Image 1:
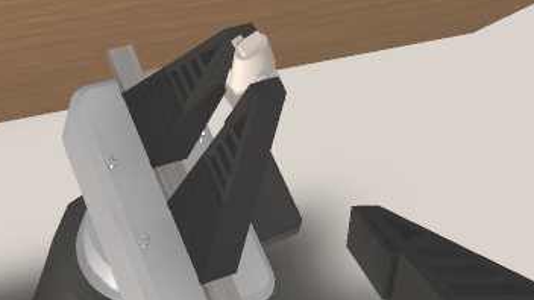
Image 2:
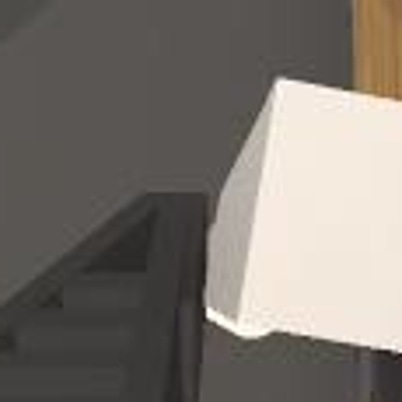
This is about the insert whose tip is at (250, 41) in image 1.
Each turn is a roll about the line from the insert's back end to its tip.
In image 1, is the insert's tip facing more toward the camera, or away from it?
toward
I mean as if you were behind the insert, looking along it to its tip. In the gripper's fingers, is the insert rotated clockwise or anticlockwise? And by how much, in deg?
clockwise, 10 deg
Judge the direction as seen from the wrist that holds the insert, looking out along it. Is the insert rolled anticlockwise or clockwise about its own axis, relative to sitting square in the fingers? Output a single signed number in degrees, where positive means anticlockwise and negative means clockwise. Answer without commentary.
-10
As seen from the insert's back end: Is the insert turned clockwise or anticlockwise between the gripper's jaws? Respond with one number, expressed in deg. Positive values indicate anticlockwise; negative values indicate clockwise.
-10
